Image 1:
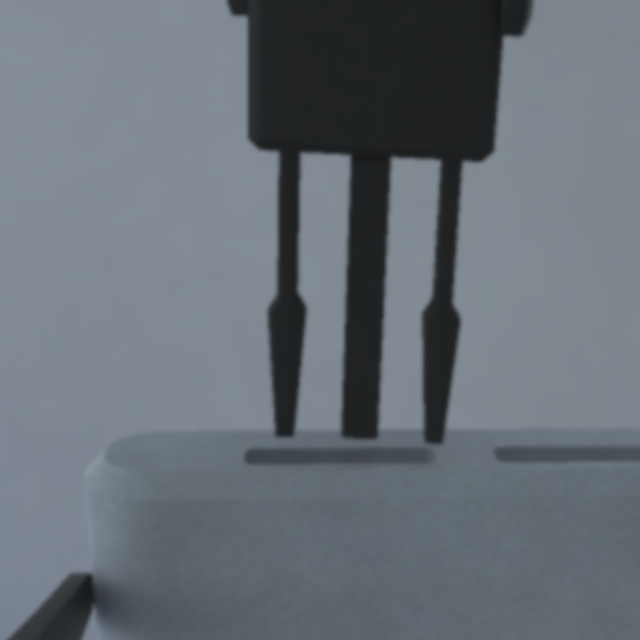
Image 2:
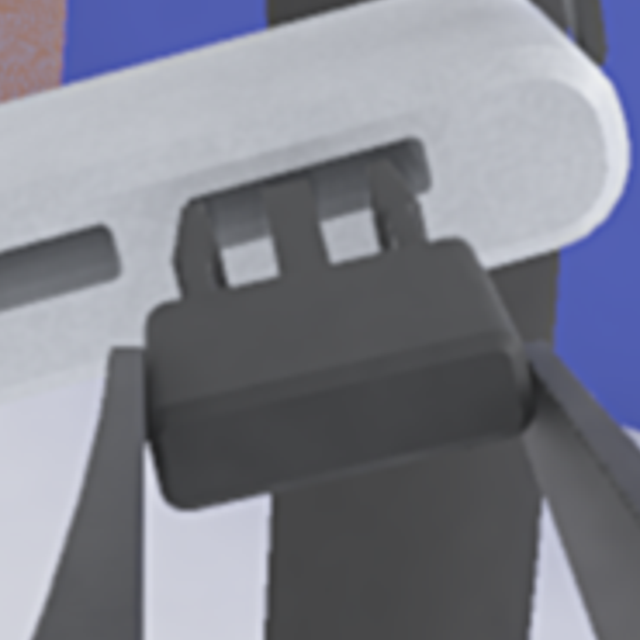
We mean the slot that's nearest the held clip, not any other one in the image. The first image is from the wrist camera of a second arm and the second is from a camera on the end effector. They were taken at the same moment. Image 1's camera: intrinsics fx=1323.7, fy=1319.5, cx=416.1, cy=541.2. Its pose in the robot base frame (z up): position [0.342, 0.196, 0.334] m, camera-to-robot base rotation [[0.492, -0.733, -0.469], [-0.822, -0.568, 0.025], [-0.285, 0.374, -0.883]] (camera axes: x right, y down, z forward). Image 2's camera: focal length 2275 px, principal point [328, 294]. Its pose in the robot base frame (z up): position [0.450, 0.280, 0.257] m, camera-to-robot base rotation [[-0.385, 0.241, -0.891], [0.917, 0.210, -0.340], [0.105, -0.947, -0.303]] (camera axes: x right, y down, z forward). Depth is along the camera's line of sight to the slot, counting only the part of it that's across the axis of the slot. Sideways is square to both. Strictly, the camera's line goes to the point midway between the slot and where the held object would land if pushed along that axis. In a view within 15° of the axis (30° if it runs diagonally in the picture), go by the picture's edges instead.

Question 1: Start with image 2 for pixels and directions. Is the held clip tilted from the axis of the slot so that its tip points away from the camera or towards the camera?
Away

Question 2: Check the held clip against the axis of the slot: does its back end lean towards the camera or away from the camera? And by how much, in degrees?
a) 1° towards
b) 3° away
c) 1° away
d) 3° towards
d

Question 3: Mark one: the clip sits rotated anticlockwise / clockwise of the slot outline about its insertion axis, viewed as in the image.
clockwise

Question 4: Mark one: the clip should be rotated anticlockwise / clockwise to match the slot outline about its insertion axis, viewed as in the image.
anticlockwise

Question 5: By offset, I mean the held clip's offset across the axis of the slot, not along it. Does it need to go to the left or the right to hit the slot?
right

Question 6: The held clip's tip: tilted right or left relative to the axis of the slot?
Right

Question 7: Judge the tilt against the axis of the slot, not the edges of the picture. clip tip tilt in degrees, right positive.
2

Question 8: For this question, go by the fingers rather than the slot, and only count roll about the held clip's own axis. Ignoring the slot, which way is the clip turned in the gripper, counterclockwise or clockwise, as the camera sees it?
It's turned counterclockwise in the gripper.

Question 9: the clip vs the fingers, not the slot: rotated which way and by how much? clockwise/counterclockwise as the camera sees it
counterclockwise, 13°
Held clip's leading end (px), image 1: [359, 433]
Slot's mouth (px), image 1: [341, 455]
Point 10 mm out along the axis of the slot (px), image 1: [340, 366]
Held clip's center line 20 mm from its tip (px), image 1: [367, 249]
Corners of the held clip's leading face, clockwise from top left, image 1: [277, 423], [441, 430], [443, 444], [274, 437]
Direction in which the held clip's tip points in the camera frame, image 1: [-0.06, 0.90, 0.42]
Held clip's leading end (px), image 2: [289, 206]
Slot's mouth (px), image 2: [309, 195]
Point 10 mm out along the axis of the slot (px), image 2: [324, 230]
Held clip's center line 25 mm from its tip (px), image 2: [310, 294]
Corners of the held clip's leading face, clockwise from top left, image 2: [179, 206], [389, 158], [399, 206], [190, 254]
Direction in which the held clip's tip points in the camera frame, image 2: [-0.08, -0.29, 0.95]
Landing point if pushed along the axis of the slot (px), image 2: [286, 197]
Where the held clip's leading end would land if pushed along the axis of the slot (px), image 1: [359, 456]
